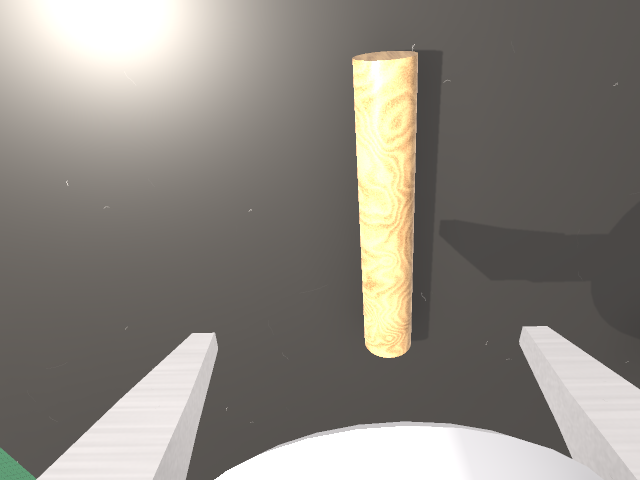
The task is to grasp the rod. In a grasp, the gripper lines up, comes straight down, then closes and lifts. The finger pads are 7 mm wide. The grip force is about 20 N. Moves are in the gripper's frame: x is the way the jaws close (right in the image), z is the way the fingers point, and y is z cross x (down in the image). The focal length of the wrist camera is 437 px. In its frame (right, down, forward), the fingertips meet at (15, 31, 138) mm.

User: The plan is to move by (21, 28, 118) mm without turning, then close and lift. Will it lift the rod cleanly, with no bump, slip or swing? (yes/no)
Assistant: no

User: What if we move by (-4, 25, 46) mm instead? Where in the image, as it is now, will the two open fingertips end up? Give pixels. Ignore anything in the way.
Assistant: (240, 310) and (459, 305)
